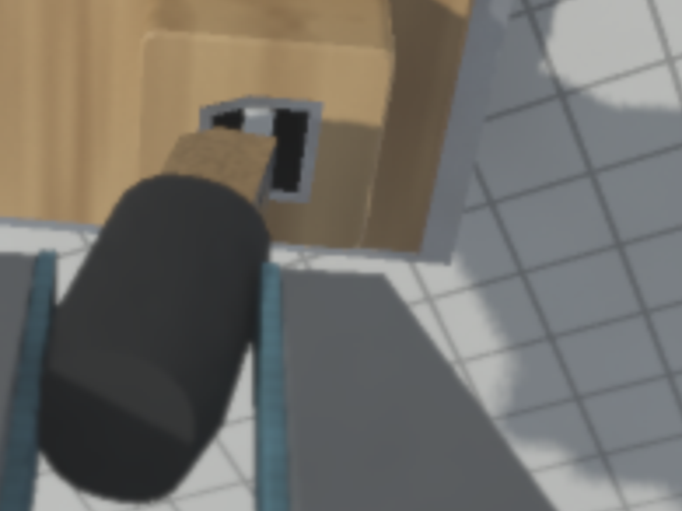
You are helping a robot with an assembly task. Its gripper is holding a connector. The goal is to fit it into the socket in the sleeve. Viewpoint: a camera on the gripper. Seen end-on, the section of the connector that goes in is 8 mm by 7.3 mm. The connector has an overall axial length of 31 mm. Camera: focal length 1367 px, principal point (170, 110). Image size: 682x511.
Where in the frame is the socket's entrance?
(256, 148)

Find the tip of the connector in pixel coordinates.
(224, 174)

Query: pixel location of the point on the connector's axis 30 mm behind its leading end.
(119, 415)

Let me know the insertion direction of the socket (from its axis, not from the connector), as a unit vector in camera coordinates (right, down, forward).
[0.07, -0.58, 0.81]

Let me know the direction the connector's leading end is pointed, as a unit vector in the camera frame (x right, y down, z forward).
[0.23, -0.41, 0.88]

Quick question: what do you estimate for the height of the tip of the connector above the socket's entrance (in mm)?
6.2 mm

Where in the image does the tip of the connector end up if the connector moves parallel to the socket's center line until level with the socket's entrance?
(227, 126)

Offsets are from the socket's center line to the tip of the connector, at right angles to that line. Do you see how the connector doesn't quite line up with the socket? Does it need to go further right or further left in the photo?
It needs to go further right.

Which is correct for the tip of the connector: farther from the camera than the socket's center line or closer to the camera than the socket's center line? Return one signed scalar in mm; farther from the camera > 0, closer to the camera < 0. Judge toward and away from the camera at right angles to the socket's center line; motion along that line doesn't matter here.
-2.1

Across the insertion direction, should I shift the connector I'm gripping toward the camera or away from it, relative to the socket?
I should shift it away from the camera.

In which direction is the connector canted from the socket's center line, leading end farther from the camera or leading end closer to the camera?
farther

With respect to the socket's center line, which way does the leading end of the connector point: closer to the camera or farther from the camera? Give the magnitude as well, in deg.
farther, 11°
